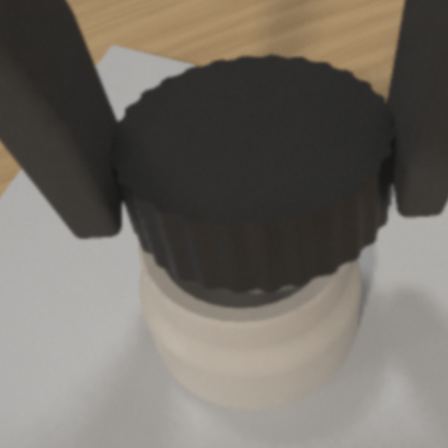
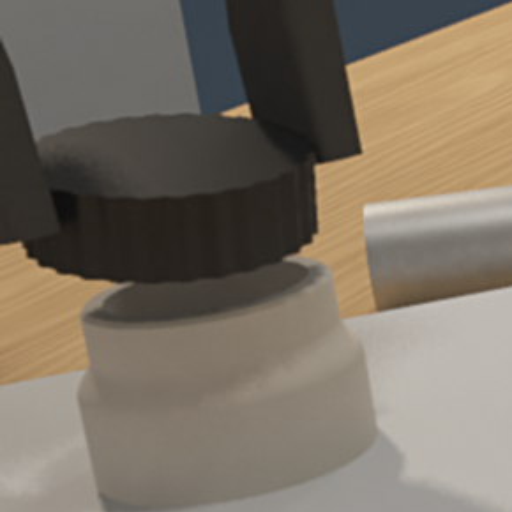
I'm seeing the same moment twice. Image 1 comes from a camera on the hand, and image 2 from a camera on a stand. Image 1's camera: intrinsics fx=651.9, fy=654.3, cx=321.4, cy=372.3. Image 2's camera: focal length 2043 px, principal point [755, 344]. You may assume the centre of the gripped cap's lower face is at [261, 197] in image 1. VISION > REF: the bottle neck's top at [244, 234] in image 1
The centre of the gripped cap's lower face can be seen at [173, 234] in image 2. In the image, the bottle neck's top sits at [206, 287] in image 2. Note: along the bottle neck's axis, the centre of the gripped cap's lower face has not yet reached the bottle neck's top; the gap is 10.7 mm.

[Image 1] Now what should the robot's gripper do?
Tilt the gripped cap's rear end 9 degrees towards the camera, pivoting on its bottom. Shift the gripped cap 4.2 mm left. Then guide it straight on.
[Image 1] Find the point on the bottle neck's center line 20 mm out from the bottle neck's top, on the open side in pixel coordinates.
[234, 162]
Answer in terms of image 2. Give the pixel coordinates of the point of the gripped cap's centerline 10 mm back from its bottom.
[168, 179]
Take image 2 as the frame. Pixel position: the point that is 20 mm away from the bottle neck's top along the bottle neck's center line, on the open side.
[185, 177]
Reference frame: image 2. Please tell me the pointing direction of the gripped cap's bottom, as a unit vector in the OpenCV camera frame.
[-0.03, 0.93, 0.38]
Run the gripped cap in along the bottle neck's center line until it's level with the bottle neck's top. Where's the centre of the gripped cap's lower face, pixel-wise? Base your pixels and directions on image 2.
[184, 293]
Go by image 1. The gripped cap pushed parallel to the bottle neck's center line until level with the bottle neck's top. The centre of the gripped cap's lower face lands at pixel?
[265, 234]
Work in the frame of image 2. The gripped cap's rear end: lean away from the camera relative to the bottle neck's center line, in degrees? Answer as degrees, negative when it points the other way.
-7
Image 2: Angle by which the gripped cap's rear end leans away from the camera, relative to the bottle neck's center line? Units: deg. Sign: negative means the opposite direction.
-7
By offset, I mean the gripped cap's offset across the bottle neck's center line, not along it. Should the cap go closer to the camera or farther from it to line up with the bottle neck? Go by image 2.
Farther
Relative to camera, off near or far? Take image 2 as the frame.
Near
